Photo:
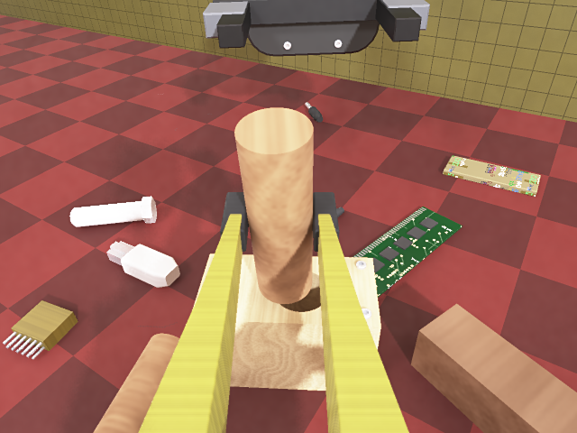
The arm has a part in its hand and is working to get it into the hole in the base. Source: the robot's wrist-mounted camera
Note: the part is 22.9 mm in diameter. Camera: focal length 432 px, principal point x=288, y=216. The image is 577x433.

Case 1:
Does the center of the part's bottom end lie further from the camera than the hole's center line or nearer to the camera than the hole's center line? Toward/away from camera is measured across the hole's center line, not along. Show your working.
Tip at x=285, y=280, hole at x=301, y=290
Gap along the axis ≈ 3.6 mm
Pushed straight in, it lands at x=285, y=286
Its miss has a component of 4.4 px further from the camera
Scale that way ≈ 1.76 px/mm
Offset = 4.4 / 1.76 = 2.5 mm
So: Further
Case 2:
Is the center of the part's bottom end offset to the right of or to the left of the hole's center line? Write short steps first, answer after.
Tip at x=285, y=280, hole at x=301, y=290
Gap along the axis ≈ 3.6 mm
Pushed straight in, it lands at x=285, y=286
Its miss has a component of 15.9 px to the left
Scale that way ≈ 2.37 px/mm
Offset = 15.9 / 2.37 = 6.7 mm
So: Left
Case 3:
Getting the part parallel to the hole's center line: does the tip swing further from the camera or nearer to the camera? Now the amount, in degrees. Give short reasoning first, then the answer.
If it were straight, the part would be seen about 44° from end-on
It's seen about 35° from end-on
Its tail end leans 44 - 35 = 9° nearer to the camera, so its tip points further from the camera
So: 9° nearer
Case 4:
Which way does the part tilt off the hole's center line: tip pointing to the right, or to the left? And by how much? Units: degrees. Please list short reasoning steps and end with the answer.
Tip at x=285, y=280
50 mm back along its center line: x=278, y=194
If it were straight, that would be at x=280, y=179
The difference has a component of 1.4 px to the left
At about 2.92 px/mm, that's 1.4 / 2.92 = 0.5 mm
Its tail end leans asin(0.5 / 50) = 1° that way, so its tip points to the right
So: 1° right
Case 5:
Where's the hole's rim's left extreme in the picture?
x=274, y=291
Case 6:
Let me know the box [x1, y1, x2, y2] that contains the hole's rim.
[274, 271, 328, 311]
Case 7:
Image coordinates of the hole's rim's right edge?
x=328, y=289
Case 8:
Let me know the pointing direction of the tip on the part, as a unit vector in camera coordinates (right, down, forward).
[0.04, 0.68, 0.73]
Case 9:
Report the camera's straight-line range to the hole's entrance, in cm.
18.4 cm
